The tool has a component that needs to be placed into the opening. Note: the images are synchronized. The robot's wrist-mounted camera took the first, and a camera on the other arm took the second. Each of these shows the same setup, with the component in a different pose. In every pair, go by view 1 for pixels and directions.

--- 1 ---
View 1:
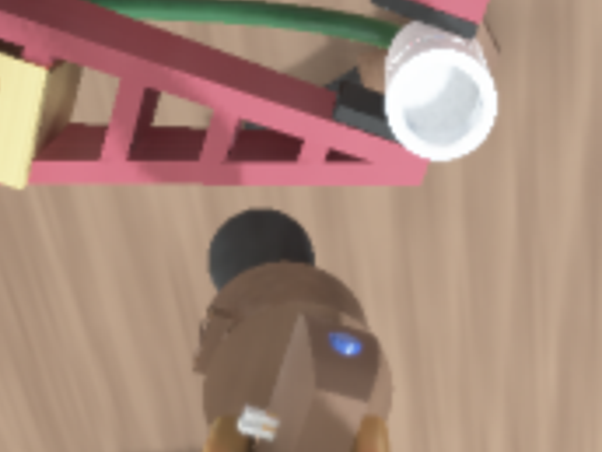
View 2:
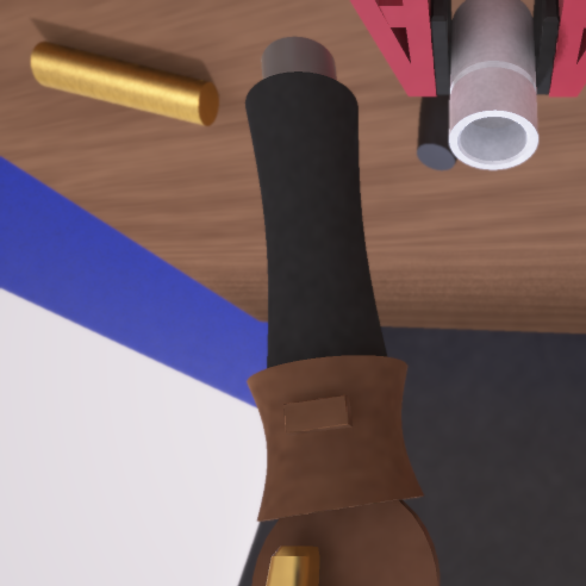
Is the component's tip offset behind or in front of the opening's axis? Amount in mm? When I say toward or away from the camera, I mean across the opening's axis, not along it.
behind, 20.6 mm
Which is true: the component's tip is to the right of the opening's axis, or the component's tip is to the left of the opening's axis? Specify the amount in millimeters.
left, 22.1 mm
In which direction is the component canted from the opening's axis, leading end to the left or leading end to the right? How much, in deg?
left, 8°
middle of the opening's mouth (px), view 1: [441, 105]
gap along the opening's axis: 1.0 mm

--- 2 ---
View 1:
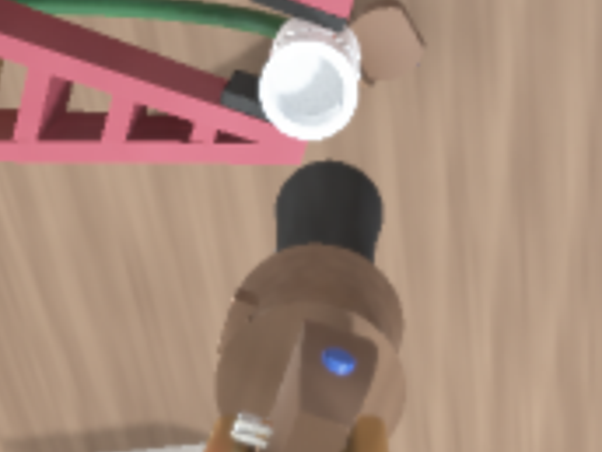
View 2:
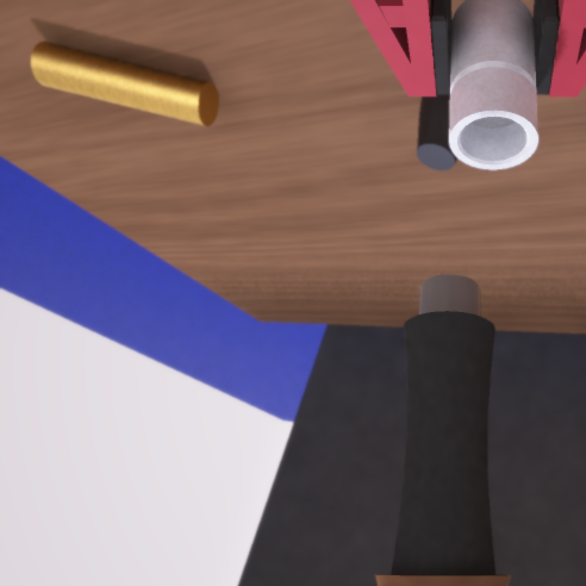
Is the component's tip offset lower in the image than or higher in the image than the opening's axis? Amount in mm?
lower, 8.3 mm
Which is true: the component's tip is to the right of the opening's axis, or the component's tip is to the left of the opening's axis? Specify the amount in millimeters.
right, 3.9 mm
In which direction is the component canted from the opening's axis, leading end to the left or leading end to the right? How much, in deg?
0°
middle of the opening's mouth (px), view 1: [308, 91]
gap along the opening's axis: 21.6 mm

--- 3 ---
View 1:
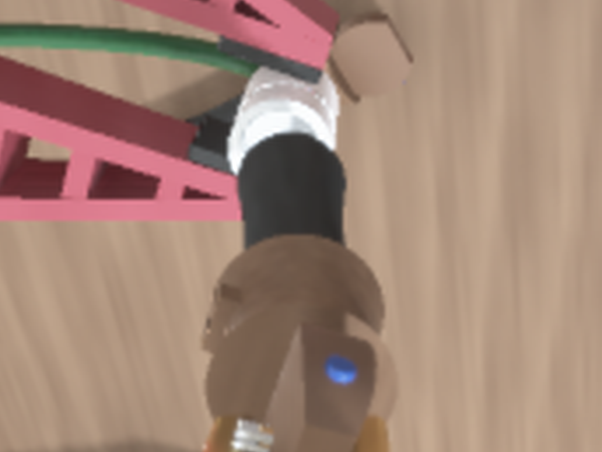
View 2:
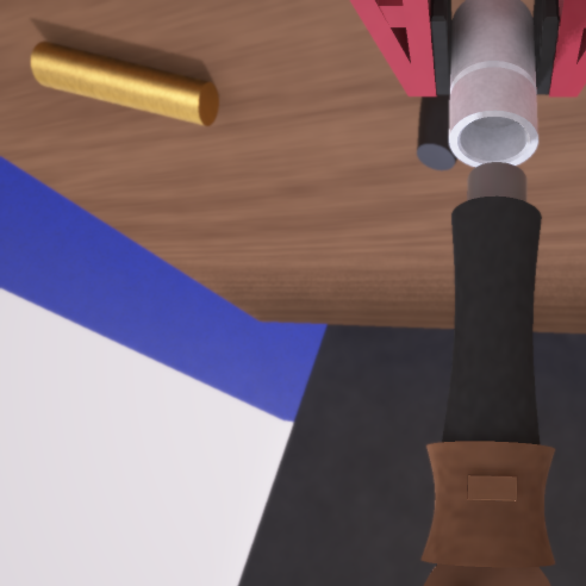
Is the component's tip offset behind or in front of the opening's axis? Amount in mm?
in front, 0.4 mm
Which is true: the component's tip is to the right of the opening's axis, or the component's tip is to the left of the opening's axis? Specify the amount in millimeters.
right, 1.5 mm
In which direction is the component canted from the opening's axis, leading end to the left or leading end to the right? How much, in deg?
left, 5°
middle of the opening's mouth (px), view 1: [280, 151]
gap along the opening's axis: 5.4 mm

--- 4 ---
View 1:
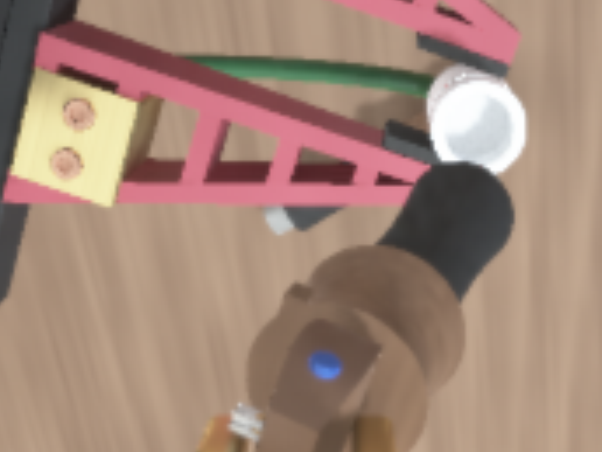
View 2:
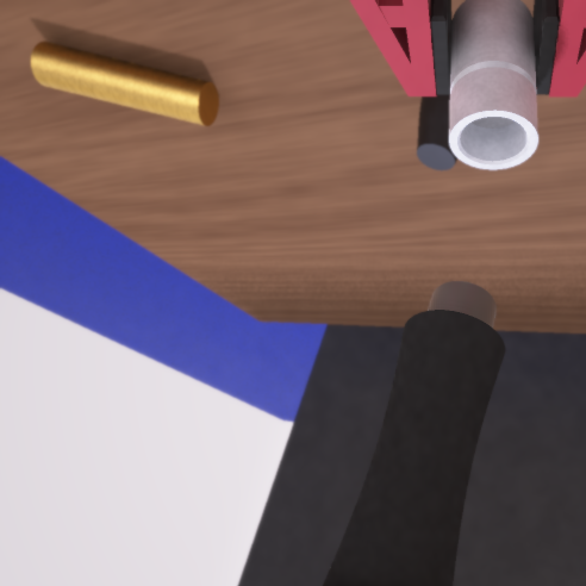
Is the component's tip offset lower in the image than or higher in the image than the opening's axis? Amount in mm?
lower, 3.5 mm
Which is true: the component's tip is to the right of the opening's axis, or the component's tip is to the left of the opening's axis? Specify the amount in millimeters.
left, 2.6 mm
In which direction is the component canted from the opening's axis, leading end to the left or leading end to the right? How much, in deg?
right, 16°
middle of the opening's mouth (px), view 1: [478, 130]
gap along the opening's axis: 27.5 mm

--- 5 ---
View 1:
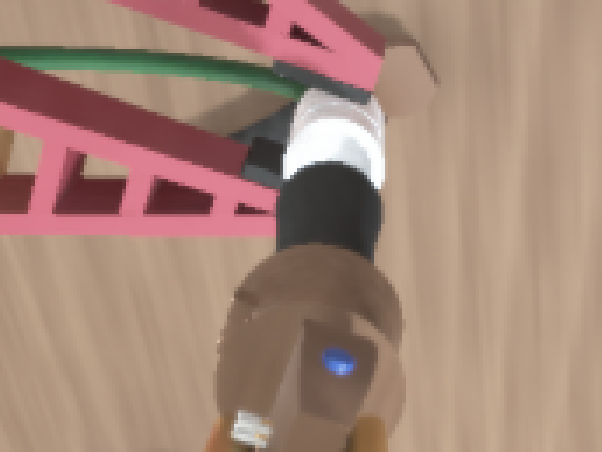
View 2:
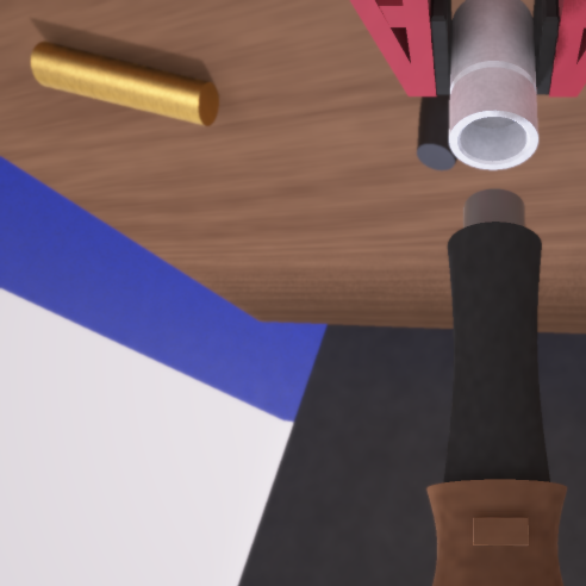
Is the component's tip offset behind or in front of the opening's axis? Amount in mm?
0.0 mm
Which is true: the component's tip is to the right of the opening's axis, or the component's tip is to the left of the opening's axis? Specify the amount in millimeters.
0.0 mm
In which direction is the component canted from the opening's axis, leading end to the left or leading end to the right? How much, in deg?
0°
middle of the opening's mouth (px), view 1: [334, 168]
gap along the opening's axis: 11.4 mm
